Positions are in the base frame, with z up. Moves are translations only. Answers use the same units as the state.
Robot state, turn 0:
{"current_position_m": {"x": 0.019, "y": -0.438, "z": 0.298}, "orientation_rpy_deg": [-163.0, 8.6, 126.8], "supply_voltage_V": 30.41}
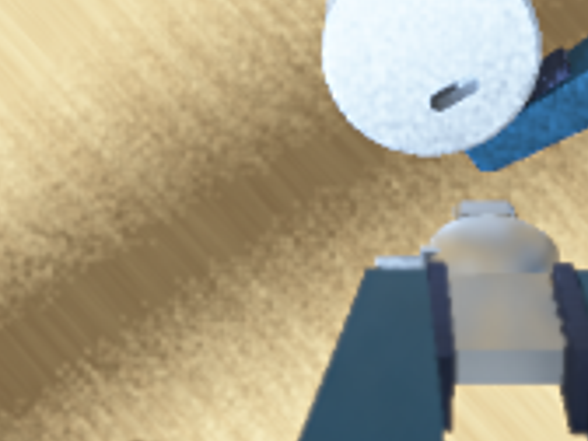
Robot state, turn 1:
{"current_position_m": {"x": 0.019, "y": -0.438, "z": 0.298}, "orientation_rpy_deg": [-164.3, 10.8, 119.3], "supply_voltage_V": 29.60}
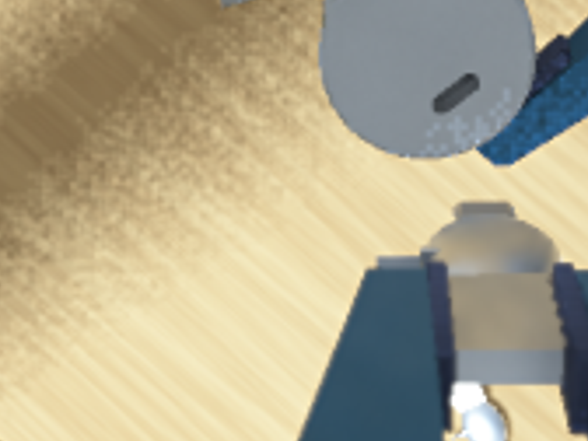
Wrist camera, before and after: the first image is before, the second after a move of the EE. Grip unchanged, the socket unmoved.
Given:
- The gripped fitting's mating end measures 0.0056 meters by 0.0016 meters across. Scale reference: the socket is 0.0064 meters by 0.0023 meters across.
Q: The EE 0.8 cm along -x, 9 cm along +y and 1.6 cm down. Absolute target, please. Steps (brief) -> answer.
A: Now at {"x": 0.019, "y": -0.438, "z": 0.298}
Move by {"x": -0.008, "y": 0.090, "z": -0.016}
x: 0.019 - 0.008 = 0.011
y: -0.438 + 0.090 = -0.348
z: 0.298 - 0.016 = 0.282
=> {"x": 0.011, "y": -0.348, "z": 0.282}

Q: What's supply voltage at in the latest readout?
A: 29.60 V
